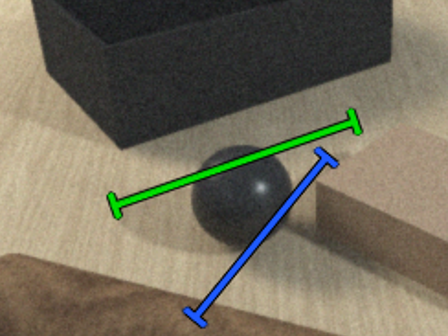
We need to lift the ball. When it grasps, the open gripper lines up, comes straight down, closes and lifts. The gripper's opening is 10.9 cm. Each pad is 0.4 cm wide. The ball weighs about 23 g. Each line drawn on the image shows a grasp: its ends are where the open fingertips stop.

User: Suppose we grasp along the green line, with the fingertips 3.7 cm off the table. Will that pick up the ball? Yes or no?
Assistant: No
